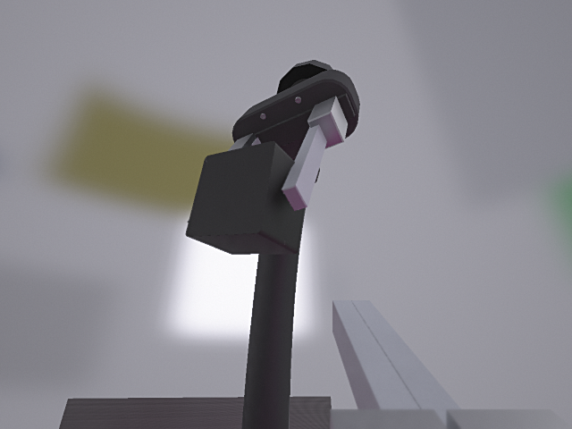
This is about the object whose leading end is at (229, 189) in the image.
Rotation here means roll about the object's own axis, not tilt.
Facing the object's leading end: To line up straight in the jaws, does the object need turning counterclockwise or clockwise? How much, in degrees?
Counterclockwise, 11.7°

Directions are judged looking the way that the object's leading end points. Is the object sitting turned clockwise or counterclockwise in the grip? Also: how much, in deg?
Counterclockwise, 11.7°
